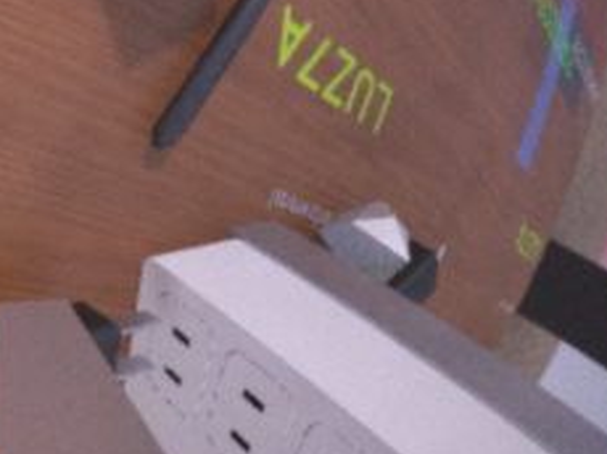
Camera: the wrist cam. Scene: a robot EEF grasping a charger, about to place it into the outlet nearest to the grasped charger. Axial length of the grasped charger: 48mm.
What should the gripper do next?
Tilt the charger's tail end 5° to the far side, pivoting on its leading end. Turn it 6° clockwise, as seen from its tail end. Shift the charger 6.2 mm toward the bottom of the picture and 3.4 mm to the far side. Then guide it straight in.

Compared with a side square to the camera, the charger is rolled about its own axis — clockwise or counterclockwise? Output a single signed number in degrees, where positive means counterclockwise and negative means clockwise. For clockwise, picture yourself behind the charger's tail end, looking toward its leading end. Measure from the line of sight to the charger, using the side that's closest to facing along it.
-35

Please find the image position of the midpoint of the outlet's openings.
[177, 356]

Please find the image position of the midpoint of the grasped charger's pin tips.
[150, 339]

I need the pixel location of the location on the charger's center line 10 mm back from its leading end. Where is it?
[119, 348]

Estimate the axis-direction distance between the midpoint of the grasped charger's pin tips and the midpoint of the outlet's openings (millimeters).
8.7

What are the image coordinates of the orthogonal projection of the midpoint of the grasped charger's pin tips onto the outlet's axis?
[150, 365]

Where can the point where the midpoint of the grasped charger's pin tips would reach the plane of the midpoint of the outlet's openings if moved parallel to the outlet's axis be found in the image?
[177, 331]
